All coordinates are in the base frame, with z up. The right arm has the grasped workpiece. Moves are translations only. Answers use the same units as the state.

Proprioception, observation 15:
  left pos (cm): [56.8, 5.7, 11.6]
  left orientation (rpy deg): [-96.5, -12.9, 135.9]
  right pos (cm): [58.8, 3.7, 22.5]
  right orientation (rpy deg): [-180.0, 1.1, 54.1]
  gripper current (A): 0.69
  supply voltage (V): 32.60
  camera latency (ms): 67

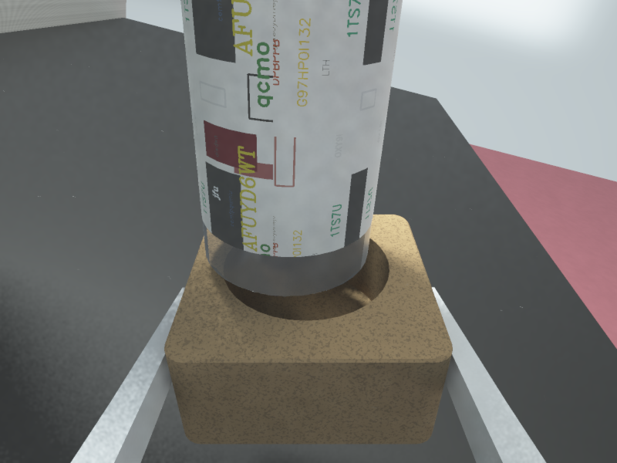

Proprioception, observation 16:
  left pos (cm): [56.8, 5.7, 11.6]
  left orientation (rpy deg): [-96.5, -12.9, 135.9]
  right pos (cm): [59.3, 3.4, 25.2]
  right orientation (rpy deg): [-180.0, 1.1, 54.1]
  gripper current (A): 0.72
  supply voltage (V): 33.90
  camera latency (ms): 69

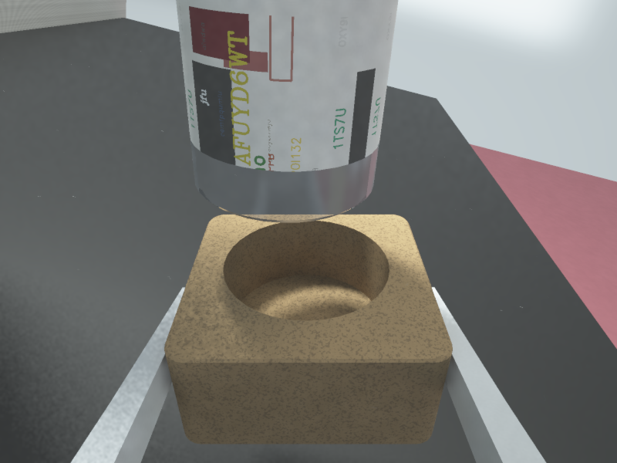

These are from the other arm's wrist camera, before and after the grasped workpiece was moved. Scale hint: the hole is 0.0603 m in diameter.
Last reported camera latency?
69 ms

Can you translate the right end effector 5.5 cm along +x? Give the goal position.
[64.8, 3.4, 25.2]
